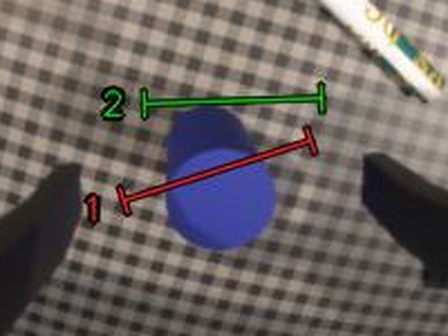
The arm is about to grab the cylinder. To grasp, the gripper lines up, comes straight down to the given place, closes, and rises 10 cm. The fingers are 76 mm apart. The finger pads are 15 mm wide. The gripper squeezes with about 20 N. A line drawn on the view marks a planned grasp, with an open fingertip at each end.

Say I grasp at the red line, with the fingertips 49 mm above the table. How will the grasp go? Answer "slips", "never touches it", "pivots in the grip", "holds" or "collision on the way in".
holds
